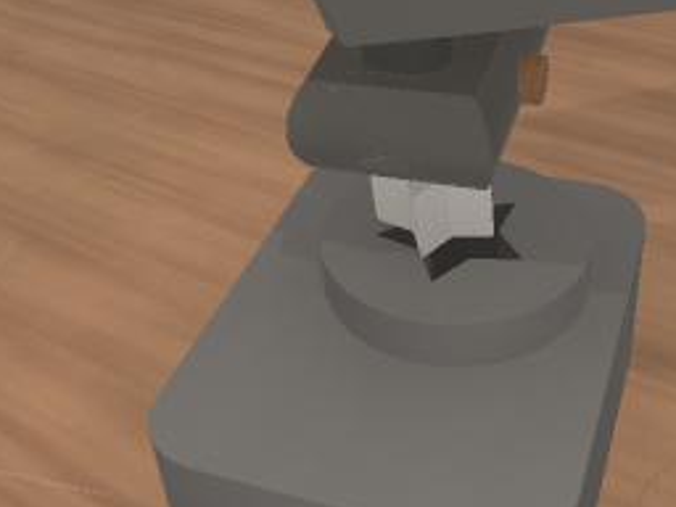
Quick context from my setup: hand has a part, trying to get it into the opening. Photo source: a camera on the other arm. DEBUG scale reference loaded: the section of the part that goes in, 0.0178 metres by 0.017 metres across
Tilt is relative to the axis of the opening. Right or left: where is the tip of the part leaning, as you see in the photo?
right
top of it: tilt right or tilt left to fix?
right
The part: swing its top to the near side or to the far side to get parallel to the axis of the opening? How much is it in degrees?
6.2° to the far side
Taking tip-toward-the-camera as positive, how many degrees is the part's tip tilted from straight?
-6.2 degrees
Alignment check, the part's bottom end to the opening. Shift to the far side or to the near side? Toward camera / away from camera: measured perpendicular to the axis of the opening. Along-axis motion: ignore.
near side
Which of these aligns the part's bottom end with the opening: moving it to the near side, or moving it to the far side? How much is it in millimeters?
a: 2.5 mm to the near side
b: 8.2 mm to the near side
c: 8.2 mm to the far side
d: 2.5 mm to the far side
a
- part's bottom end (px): (440, 215)
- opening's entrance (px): (454, 232)
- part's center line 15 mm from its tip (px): (431, 137)
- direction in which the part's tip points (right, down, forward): [0.15, 0.74, 0.66]
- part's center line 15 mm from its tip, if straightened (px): (437, 130)
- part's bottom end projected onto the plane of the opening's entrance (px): (440, 222)
